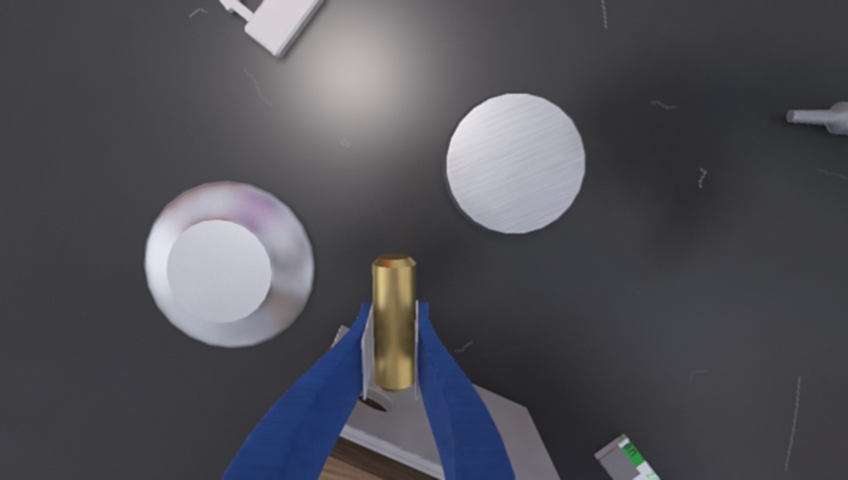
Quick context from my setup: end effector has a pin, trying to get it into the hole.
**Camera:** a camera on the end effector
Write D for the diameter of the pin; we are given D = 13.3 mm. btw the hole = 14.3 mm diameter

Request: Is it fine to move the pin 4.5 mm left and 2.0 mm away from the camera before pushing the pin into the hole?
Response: Not yet. Swing the pin's back end 25° right and 7° away from the camera, pivoting on its tip. Then make that move, and slide it straight in.
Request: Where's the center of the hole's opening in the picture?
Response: (373, 397)
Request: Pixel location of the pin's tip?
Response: (395, 385)
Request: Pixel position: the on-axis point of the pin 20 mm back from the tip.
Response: (394, 326)
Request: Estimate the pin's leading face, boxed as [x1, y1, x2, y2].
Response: [380, 379, 409, 392]
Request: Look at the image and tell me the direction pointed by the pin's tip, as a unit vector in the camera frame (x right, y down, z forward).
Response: [0.00, 0.98, 0.19]
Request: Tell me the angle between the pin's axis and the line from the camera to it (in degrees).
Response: 65°
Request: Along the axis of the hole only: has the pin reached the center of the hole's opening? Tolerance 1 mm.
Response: No
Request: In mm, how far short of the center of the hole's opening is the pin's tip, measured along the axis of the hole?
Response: 7.6 mm
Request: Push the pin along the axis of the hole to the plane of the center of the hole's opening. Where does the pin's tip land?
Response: (385, 406)
